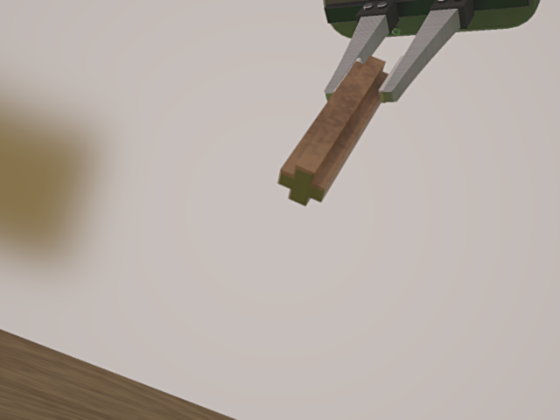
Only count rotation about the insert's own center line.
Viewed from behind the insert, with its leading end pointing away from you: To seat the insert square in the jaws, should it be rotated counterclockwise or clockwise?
Clockwise
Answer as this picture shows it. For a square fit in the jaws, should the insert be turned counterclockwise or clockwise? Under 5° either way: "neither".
Counterclockwise
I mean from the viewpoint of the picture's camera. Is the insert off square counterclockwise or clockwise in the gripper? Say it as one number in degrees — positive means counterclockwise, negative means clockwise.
-27
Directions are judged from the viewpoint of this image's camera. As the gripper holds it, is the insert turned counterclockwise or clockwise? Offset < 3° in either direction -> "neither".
Clockwise
